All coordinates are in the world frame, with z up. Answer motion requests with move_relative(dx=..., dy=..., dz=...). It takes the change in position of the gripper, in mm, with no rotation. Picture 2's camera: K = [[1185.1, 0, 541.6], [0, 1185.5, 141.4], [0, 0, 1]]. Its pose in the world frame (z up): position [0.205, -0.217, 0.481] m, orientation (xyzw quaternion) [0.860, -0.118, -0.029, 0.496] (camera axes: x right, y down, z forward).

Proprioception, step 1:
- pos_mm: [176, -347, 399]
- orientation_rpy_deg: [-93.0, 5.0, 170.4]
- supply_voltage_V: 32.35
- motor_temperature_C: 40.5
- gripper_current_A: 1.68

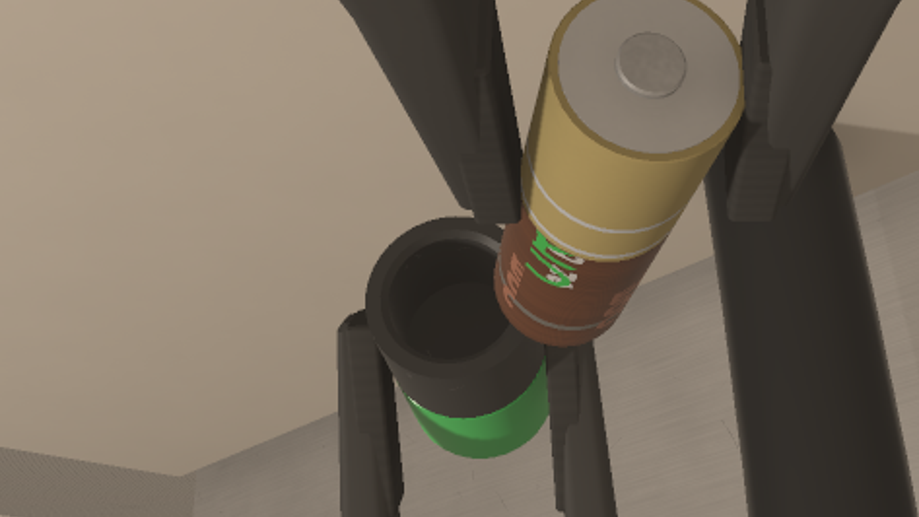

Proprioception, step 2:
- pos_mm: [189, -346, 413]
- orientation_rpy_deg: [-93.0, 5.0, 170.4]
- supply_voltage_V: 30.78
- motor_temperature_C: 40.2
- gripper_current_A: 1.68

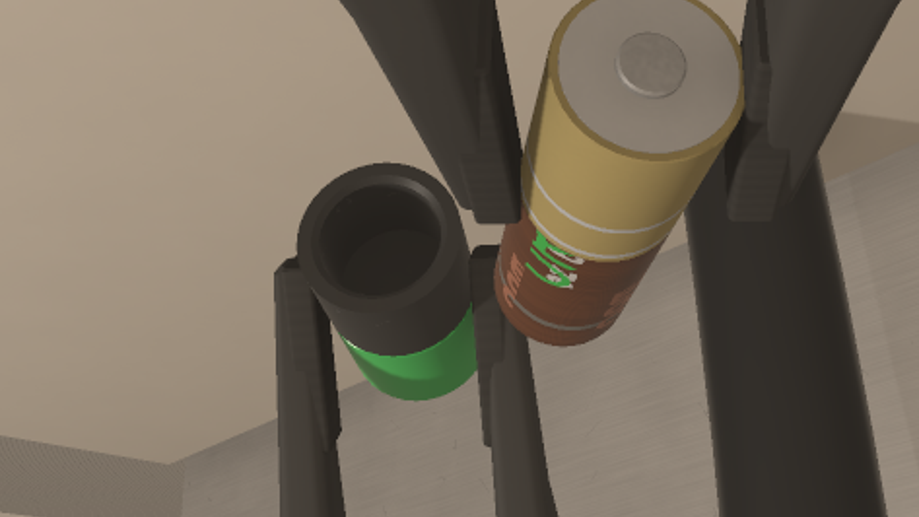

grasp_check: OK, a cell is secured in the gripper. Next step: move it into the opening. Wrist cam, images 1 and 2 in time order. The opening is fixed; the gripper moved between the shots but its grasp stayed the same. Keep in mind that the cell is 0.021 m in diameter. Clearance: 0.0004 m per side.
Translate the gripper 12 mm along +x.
move_relative(dx=12, dy=0, dz=0)

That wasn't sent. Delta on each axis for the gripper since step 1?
[13, 1, 14]
